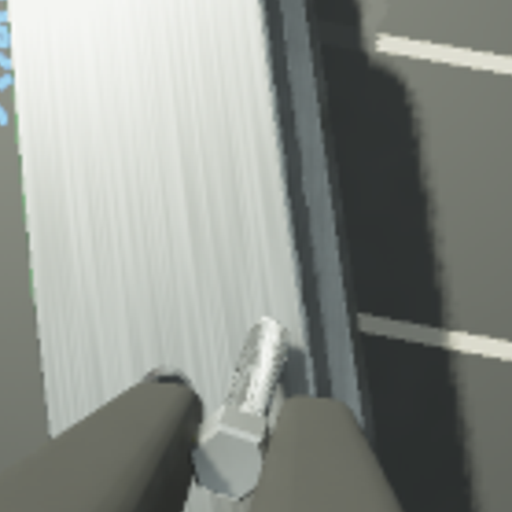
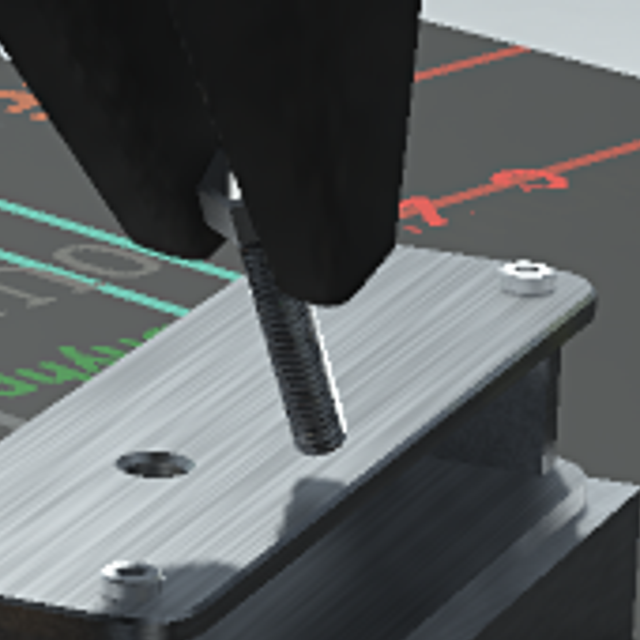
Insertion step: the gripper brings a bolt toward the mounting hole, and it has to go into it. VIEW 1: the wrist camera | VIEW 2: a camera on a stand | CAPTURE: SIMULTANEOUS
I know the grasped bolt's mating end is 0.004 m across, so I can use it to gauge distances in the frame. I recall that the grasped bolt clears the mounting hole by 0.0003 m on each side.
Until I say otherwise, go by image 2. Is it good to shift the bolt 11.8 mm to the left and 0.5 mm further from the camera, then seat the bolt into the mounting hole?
No. Swing the bolt's back end 13° to the right and 26° further from the camera, pivoting on its tip. Then make that move, and guide it straight in.
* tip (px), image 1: [269, 336]
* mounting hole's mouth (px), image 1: [165, 396]
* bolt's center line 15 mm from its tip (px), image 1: [247, 404]
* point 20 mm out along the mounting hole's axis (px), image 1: [114, 380]
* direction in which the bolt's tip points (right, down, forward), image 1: [0.02, -0.24, 0.97]
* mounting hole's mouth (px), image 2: [154, 464]
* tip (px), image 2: [320, 438]
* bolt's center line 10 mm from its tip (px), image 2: [292, 338]
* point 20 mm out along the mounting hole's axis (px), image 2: [163, 196]
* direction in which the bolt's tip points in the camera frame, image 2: [0.22, 0.67, 0.71]
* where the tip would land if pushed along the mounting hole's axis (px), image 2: [319, 472]
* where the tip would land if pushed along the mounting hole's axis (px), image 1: [273, 339]

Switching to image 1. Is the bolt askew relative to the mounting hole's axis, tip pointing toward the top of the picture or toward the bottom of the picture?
up

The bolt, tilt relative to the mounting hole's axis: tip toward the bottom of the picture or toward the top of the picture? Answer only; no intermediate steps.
up
